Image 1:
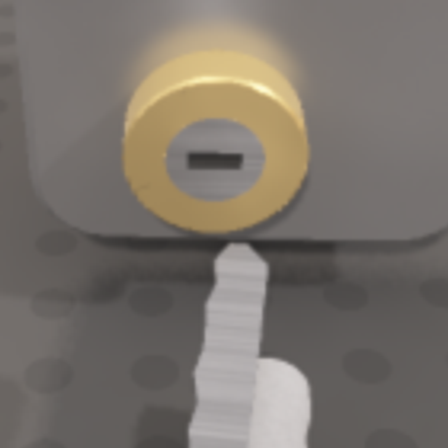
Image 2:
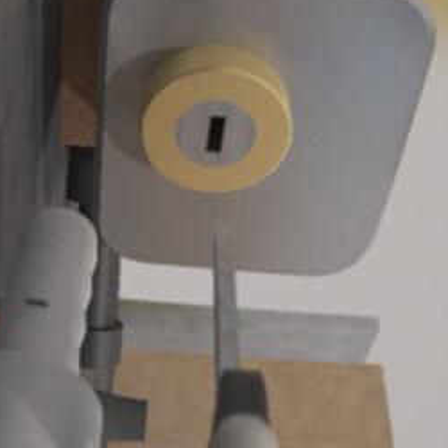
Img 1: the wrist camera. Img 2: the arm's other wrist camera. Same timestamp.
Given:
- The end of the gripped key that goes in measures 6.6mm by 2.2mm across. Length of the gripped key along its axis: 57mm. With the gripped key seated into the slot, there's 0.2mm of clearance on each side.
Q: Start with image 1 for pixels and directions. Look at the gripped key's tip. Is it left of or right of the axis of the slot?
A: Right
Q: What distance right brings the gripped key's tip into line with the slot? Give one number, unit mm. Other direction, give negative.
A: -2
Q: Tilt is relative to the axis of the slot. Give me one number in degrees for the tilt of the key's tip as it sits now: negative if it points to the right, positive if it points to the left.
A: -7°
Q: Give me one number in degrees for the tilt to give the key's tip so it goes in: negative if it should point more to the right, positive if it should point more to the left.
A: +7°
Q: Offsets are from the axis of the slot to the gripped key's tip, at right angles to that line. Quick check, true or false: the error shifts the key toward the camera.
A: True
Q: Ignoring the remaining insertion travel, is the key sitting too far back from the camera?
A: No.
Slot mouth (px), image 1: [214, 160]
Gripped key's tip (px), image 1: [238, 252]
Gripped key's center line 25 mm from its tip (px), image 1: [212, 427]
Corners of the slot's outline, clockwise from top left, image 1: [187, 152], [243, 152], [241, 169], [187, 168]
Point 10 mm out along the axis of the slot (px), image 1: [216, 207]
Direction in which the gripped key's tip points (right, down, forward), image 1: [0.17, -0.62, 0.77]
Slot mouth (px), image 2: [215, 134]
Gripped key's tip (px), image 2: [222, 231]
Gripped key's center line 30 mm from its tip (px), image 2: [228, 390]
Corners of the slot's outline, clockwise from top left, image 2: [210, 114], [226, 116], [221, 153], [205, 151]
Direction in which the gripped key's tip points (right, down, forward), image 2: [0.01, -0.52, 0.86]
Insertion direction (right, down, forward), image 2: [0.01, -0.62, 0.78]
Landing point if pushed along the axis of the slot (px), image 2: [220, 146]
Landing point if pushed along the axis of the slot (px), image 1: [232, 154]
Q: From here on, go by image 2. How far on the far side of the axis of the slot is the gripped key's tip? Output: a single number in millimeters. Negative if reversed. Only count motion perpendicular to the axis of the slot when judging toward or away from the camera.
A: 2
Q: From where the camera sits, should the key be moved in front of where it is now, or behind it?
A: in front
